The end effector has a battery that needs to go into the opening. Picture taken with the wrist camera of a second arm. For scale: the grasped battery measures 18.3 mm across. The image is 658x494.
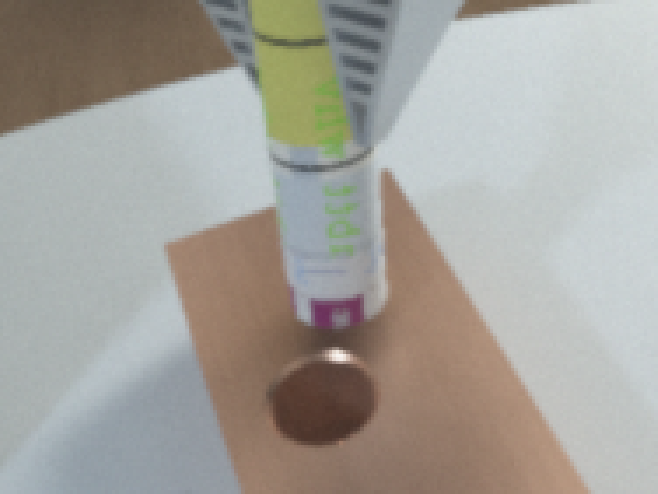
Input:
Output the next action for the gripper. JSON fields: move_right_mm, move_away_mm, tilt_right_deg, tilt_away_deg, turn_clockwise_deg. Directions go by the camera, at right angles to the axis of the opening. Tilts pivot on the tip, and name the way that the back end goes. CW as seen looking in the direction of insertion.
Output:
{"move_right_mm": -7.4, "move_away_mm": -18.6, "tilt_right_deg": -4, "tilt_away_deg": -6, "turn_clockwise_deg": 0}

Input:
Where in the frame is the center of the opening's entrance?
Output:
[322, 398]

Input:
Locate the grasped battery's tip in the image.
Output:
[339, 297]

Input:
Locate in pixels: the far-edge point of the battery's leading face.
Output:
[331, 269]

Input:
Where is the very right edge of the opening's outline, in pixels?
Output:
[374, 384]

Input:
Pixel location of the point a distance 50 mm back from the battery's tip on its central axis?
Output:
[314, 57]

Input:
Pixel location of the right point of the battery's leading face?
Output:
[385, 289]

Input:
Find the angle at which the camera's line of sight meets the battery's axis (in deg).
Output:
51 deg

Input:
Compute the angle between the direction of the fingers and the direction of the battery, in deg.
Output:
0 deg

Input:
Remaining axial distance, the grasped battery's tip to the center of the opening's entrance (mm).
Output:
5.3 mm

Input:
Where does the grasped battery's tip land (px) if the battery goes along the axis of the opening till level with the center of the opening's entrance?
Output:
[343, 316]

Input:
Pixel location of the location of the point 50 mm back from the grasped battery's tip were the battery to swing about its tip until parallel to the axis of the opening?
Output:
[294, 77]
